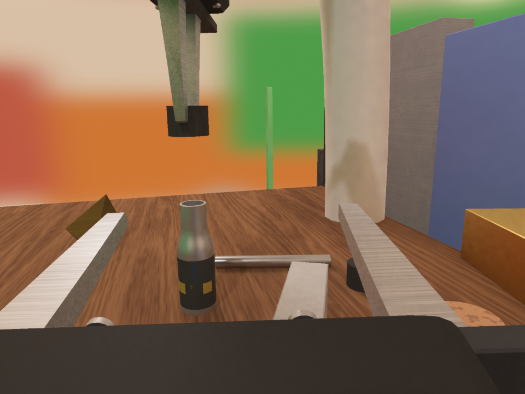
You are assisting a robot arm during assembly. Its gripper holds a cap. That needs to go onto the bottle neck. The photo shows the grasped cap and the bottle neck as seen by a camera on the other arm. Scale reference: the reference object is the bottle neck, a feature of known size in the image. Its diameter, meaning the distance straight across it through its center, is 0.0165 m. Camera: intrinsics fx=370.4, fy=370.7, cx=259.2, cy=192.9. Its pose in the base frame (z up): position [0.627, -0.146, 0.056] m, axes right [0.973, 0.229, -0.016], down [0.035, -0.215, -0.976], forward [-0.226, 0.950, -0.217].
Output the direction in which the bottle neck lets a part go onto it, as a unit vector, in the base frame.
[0.00, 0.00, -1.00]
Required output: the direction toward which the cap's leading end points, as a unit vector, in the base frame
[0.00, 0.00, -1.00]
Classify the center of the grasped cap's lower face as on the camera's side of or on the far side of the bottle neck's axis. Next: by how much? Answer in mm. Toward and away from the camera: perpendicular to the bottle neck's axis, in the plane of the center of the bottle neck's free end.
Can't tell exactly from this view: somewhere between 7 mm to the camera's side and 5 mm to the far side. I'd look again from closer, or from another side.
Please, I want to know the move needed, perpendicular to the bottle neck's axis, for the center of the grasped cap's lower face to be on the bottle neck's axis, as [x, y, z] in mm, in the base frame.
[-0.1, 0.5, 0.0]
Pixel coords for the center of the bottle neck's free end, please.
(192, 203)
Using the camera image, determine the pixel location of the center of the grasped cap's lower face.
(188, 135)
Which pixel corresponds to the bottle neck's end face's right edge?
(206, 202)
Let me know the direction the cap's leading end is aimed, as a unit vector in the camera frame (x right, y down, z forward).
[0.01, 0.98, 0.22]
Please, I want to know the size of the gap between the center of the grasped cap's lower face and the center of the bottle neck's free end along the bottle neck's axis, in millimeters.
41
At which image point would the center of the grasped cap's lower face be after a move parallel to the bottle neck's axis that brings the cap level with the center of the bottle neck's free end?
(192, 203)
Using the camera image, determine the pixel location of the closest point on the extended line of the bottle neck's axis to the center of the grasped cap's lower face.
(189, 135)
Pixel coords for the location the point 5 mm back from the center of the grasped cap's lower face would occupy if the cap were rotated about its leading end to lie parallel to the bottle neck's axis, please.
(188, 127)
